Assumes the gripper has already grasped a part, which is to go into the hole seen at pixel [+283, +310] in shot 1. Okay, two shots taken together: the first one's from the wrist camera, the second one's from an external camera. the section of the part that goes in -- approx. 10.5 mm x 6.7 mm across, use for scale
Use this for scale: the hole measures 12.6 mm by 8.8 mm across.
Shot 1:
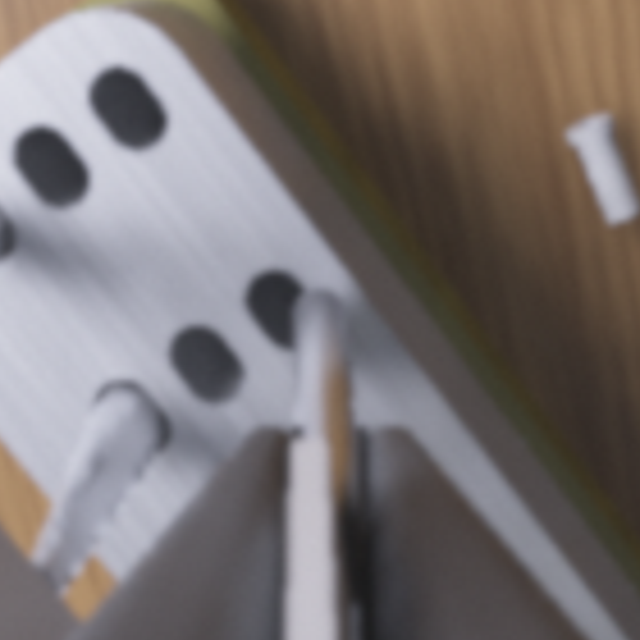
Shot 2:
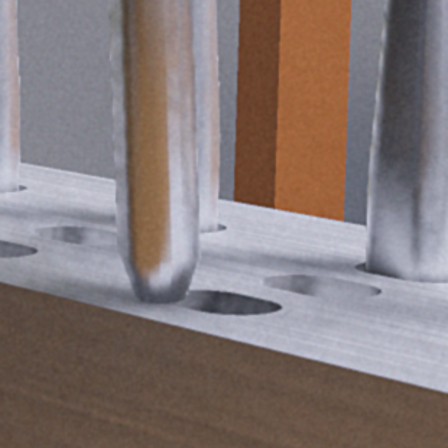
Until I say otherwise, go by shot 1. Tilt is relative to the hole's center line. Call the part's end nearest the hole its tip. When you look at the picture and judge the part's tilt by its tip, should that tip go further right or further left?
The tip should go further right.

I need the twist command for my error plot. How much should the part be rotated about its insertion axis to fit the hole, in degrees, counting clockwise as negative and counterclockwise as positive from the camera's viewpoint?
29°

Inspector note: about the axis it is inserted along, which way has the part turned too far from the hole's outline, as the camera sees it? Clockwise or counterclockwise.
clockwise

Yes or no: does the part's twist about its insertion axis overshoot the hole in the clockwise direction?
Yes

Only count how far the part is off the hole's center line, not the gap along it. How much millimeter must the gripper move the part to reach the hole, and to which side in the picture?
5.3 mm to the left

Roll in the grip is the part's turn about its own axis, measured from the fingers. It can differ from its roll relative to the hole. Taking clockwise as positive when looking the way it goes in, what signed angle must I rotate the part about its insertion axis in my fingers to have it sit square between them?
7°

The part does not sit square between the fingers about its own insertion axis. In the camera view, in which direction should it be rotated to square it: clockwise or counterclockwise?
Clockwise

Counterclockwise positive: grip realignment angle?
-7°
